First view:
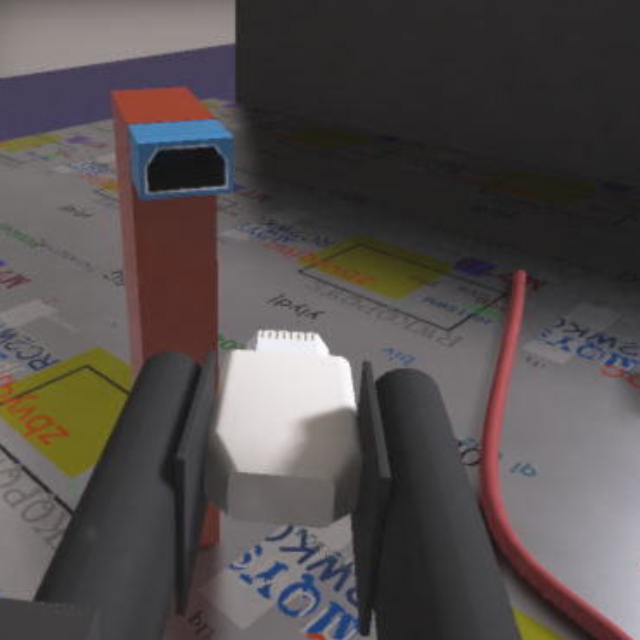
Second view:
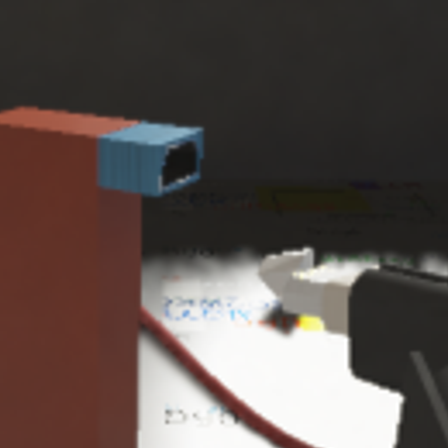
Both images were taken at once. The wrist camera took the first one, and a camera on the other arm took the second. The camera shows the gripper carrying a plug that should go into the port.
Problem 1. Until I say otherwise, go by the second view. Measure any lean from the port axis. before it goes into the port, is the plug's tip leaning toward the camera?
no
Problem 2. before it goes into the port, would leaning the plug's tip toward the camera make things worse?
no
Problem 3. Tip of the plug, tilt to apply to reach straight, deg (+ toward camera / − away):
20°
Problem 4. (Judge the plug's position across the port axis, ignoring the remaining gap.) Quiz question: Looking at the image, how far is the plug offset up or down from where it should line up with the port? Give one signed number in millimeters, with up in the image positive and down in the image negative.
-23.6 mm
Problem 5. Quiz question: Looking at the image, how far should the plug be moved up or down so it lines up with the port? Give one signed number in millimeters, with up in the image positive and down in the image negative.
+23.6 mm
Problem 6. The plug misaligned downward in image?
Yes
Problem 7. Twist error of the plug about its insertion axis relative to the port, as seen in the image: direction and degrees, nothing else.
clockwise 2°
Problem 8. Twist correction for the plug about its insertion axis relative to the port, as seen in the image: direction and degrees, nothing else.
counterclockwise 2°
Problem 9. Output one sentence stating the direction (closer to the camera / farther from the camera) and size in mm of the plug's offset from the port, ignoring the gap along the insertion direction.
The plug is 22.7 mm farther from the camera.
